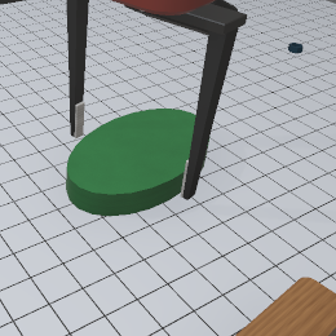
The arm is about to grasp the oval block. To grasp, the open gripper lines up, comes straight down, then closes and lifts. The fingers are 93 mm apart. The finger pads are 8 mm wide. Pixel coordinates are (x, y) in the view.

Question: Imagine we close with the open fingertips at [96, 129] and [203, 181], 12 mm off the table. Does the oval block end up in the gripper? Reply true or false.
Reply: true
